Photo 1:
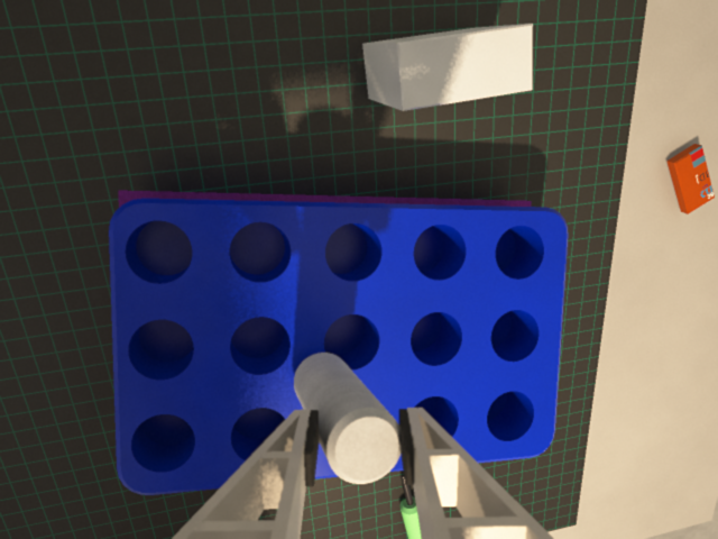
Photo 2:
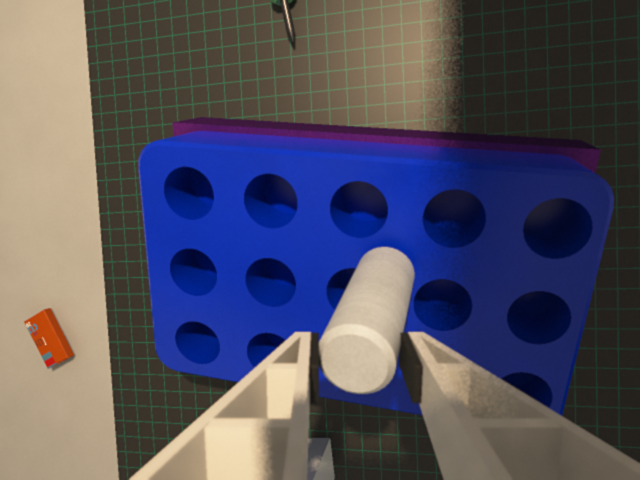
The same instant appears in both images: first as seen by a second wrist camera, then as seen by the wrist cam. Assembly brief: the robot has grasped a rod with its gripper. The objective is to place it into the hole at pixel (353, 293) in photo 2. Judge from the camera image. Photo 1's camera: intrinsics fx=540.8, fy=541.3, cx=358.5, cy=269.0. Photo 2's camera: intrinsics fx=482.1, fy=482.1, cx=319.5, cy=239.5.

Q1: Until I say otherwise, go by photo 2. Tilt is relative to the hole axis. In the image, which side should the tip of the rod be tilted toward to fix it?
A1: Left

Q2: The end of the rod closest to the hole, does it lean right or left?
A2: It leans right.

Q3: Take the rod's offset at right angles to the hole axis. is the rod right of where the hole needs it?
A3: yes

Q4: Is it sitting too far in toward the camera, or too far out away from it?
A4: Too far in toward the camera

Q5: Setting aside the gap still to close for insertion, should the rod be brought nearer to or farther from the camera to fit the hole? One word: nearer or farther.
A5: farther
